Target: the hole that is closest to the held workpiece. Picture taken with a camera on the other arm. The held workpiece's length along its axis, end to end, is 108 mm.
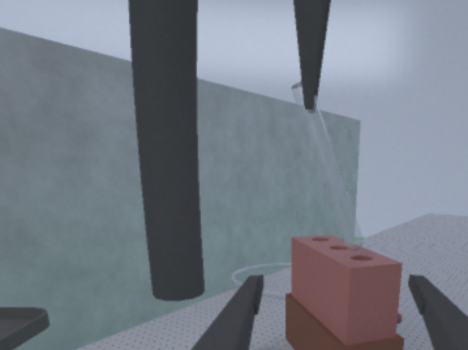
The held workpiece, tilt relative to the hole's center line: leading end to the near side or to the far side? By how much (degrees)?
0°
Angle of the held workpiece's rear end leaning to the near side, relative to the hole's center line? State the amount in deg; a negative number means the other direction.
0
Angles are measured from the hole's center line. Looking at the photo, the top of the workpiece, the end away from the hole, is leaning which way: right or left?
left
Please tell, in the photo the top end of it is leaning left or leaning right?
left
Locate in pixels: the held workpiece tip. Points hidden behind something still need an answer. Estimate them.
(356, 249)
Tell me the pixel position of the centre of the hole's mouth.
(361, 257)
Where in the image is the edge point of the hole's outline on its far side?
(361, 255)
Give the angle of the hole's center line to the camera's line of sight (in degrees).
77°
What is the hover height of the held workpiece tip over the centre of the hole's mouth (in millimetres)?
5.4 mm
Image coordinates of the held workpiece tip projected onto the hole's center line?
(362, 250)
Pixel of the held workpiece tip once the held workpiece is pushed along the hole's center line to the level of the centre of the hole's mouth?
(356, 257)
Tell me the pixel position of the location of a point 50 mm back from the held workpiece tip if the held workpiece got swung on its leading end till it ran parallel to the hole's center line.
(360, 172)
